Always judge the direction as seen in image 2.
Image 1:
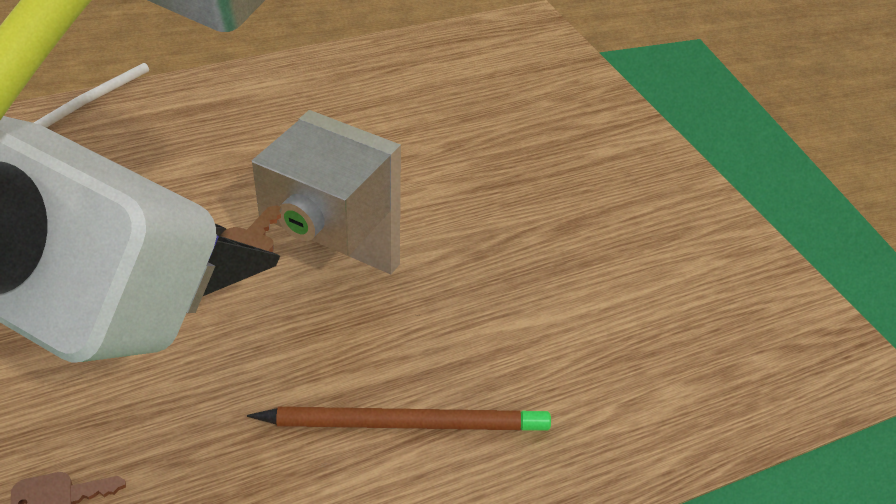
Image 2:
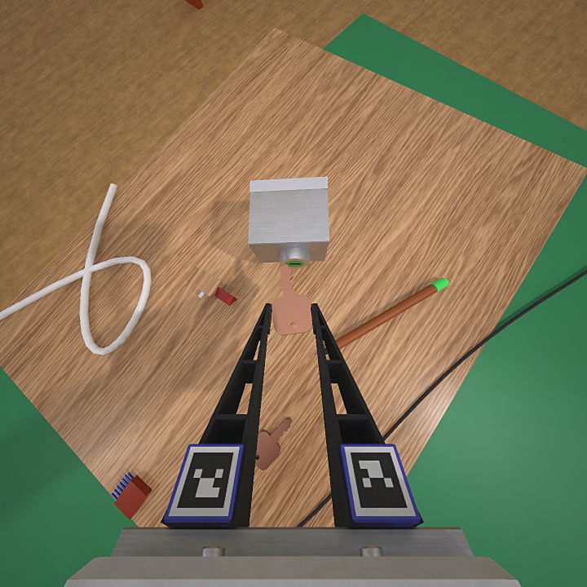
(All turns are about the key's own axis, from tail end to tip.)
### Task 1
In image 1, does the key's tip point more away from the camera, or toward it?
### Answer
away
